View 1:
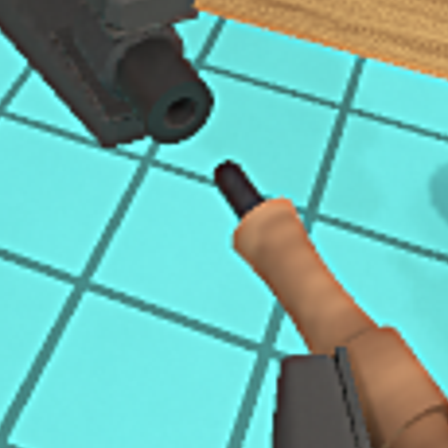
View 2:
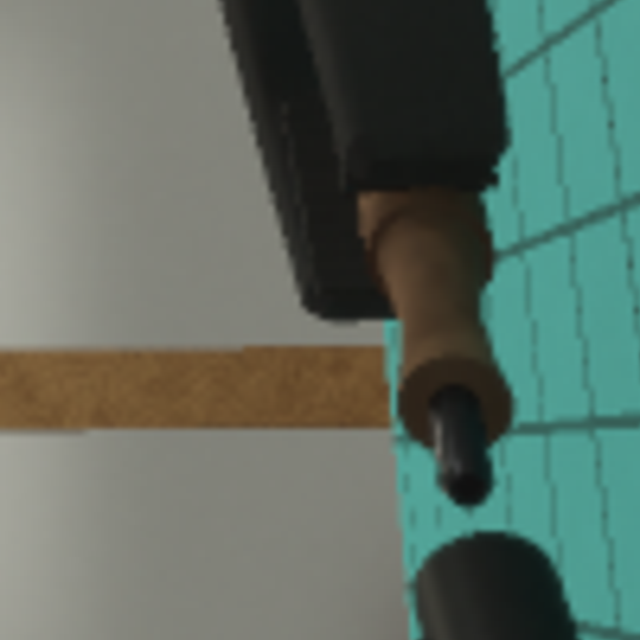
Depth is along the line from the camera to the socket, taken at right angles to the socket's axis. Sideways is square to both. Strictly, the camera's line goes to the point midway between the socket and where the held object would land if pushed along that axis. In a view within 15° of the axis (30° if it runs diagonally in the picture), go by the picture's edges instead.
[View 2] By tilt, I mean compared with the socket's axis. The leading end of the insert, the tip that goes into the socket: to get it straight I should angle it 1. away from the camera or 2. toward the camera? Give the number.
1
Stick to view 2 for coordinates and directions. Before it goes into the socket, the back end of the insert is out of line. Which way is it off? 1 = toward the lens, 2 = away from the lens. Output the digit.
2
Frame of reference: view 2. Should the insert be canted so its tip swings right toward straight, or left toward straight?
Right
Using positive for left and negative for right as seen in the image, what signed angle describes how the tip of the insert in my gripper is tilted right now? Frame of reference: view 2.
5.9°
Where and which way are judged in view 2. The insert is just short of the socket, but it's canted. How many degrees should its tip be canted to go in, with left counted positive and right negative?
-5.9°
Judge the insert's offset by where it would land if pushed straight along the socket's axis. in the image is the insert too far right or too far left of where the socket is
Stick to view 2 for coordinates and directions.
too far right
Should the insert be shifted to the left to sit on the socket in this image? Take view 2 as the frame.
Yes
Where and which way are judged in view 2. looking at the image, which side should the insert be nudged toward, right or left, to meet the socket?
left
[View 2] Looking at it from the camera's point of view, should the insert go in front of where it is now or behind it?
front
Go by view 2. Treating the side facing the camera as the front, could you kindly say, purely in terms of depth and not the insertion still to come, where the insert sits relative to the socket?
Behind it
